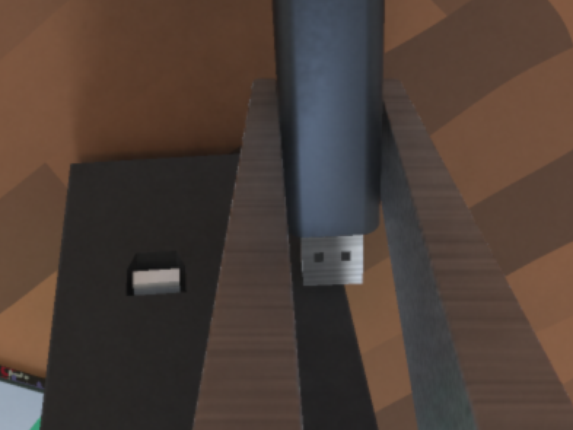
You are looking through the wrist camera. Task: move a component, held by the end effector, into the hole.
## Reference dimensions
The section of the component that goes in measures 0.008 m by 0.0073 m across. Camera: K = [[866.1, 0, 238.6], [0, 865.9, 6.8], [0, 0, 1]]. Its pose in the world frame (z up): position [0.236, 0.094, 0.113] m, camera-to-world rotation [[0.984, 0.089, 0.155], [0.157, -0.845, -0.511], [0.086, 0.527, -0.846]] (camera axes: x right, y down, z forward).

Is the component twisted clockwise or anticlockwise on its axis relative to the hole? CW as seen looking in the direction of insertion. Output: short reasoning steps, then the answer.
Across its tip, its midline runs from x=301, y=266 to x=359, y=263
Matched to the hole, that would run from x=301, y=268 to x=358, y=261
So it's rolled about 5° clockwise
Answer: clockwise

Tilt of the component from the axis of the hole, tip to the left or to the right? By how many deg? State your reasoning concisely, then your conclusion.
Tip at x=330, y=264
30 mm back along its center line: x=327, y=93
If it were straight, that would be at x=344, y=92
The difference has a component of 17.1 px to the left
At about 8.3 px/mm, that's 17.1 / 8.3 = 2.1 mm
Its rear end leans asin(2.1 / 30) = 4° that way, so its tip points to the right
Answer: right, 4°

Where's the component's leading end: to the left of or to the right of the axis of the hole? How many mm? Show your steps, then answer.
Tip at x=330, y=264, hole at x=156, y=272
Gap along the axis ≈ 1.8 mm
Pushed straight in, it lands at x=329, y=273
Its miss has a component of 173.6 px to the right
Scale that way ≈ 7.14 px/mm
Offset = 173.6 / 7.14 = 24.3 mm
Answer: right, 24.3 mm

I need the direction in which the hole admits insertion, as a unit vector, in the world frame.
[0.16, -0.99, 0.00]

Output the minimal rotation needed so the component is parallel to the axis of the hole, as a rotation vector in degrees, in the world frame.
[0, 0, -4]

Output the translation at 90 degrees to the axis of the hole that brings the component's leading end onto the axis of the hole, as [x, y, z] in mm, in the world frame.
[-23.9, -3.8, -2.3]
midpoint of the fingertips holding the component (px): x=323, y=101
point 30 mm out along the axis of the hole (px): x=143, y=103
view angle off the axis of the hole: 41°
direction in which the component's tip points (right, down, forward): [0.07, 0.85, 0.53]
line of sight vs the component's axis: 41°
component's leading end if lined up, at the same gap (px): x=155, y=263
